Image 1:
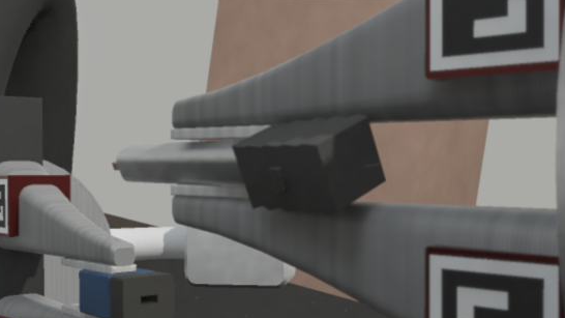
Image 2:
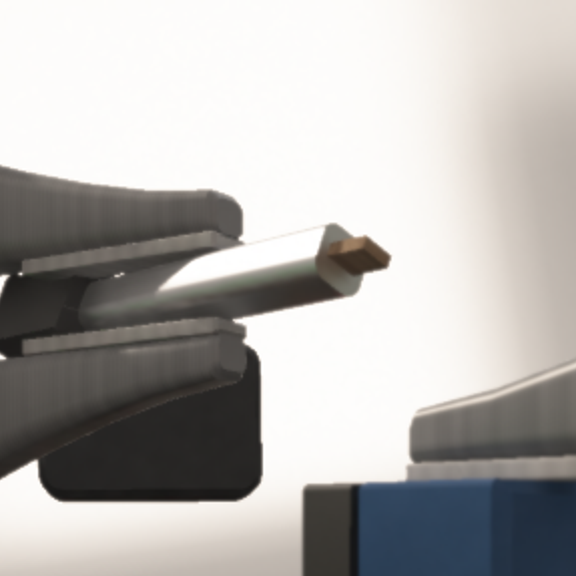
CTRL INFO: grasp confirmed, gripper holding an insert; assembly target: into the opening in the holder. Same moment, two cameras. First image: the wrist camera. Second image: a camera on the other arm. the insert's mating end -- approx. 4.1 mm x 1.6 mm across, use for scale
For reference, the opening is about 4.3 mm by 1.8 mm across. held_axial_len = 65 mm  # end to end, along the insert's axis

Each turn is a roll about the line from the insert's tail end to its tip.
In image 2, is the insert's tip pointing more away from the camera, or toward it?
toward

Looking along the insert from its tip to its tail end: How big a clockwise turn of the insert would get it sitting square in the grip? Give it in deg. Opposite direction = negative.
-23
